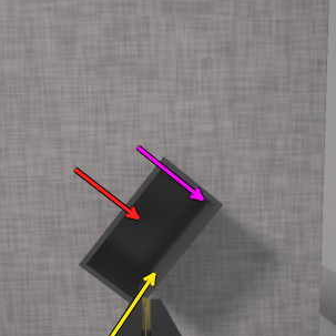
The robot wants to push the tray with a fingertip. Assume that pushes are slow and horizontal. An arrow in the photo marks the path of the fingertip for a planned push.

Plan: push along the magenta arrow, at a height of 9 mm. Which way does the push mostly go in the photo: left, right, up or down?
right

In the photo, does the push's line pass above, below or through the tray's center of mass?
Above it

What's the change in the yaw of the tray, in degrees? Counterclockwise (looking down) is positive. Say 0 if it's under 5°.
-46
